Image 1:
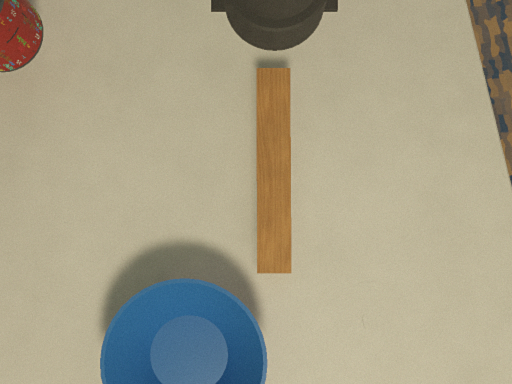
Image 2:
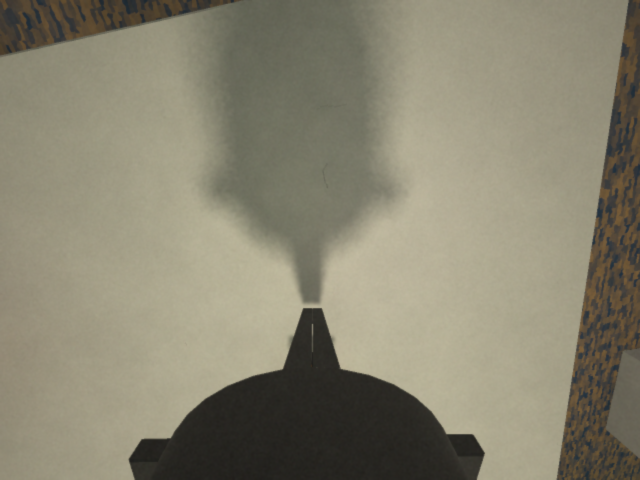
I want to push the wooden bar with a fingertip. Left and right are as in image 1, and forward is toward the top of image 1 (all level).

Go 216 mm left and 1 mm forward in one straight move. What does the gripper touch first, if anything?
The can
